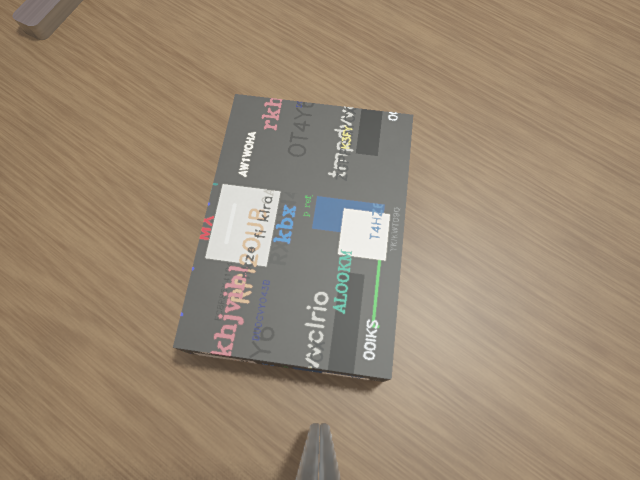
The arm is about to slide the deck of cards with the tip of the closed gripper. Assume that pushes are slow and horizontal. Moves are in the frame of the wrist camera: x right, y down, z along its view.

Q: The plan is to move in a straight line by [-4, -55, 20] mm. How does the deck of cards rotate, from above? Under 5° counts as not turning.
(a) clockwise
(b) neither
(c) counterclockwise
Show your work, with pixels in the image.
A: The push goes from [319, 429] to [308, 246].
In the image, it goes mostly up.
The center of mass is at [305, 230].
The push's line passes through the center of mass.
Pushing up, through the center of mass, slides it with almost no turn.
Answer: b

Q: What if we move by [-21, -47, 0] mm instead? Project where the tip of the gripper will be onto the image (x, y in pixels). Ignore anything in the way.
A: [250, 276]

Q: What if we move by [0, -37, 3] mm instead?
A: [319, 306]

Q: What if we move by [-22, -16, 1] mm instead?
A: [246, 376]

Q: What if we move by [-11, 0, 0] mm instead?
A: [283, 429]
